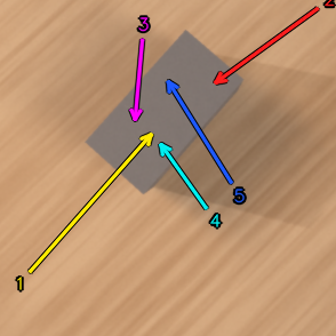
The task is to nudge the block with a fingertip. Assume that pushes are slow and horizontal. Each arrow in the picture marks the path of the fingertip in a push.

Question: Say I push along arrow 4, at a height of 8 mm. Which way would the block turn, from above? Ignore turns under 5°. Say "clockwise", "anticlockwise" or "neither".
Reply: clockwise
